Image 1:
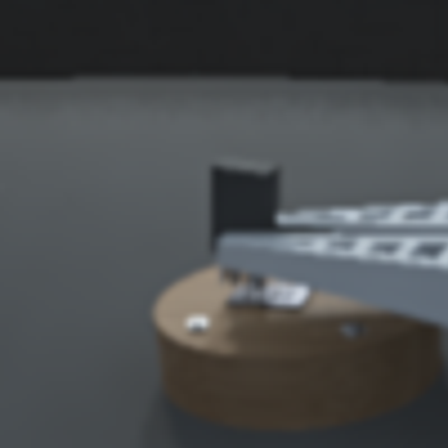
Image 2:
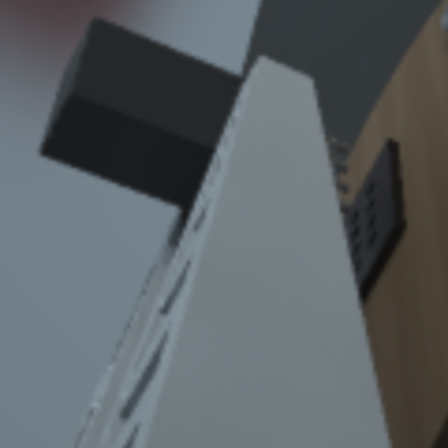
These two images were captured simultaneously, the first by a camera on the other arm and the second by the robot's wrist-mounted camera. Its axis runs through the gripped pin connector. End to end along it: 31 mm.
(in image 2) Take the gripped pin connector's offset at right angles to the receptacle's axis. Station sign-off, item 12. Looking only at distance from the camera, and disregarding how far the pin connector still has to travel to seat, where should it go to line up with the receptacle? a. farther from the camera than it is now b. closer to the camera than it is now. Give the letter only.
b

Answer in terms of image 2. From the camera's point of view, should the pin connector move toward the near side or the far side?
Toward the near side.
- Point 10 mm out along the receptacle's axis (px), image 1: (266, 256)
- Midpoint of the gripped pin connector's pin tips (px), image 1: (243, 284)
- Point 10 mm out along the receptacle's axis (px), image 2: (276, 189)
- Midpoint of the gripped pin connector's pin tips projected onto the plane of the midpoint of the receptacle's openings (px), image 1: (243, 293)
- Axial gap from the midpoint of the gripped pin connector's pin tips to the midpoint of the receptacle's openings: 2.6 mm

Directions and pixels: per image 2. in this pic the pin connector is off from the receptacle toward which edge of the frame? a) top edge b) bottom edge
a

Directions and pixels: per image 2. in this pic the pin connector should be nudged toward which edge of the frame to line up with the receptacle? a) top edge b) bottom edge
b
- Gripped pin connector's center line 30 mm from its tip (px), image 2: (78, 86)

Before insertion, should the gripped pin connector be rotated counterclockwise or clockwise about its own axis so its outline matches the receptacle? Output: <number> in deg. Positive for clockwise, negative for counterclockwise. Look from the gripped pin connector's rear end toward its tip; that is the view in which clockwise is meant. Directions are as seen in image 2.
-8

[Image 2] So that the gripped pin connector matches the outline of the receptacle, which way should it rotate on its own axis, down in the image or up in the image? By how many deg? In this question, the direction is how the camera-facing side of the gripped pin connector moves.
Up, 8°
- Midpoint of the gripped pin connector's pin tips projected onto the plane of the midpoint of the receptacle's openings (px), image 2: (361, 199)
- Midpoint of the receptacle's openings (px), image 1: (269, 294)
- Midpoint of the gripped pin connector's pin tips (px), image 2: (339, 190)

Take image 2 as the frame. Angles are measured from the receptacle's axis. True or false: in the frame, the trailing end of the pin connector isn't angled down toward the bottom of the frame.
False

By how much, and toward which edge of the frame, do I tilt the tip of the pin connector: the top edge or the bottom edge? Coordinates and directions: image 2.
2° toward the bottom edge
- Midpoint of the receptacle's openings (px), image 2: (363, 227)
